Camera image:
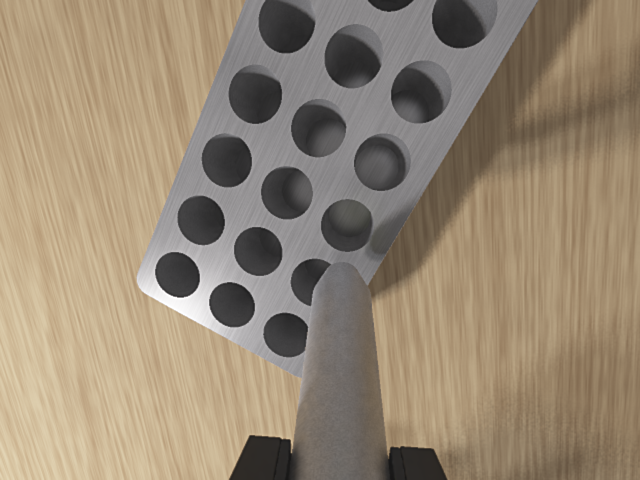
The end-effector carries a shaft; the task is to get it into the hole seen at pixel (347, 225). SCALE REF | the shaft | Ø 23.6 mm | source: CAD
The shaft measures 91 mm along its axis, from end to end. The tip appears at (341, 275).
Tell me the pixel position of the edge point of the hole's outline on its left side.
(320, 225)
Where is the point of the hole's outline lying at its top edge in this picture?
(347, 199)
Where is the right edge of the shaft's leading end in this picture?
(358, 276)
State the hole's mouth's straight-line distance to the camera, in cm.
15.3 cm
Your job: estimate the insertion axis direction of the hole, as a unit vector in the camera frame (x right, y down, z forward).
[0.12, -0.19, 0.97]
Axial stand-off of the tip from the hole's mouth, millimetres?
Hard to tell when looking along the axis: probably 4 to 20 mm. A side view would help.
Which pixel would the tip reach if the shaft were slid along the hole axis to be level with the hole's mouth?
(343, 265)
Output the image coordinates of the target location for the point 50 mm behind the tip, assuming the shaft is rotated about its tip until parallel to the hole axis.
(333, 325)
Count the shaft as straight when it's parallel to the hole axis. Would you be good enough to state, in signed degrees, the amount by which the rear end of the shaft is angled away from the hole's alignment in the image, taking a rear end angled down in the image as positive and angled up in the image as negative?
+21°
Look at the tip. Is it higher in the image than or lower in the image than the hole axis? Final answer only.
Lower
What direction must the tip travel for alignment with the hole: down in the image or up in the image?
Up
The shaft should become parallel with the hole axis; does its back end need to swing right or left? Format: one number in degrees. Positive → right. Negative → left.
-2
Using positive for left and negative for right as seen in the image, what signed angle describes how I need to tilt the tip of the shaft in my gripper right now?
-2°
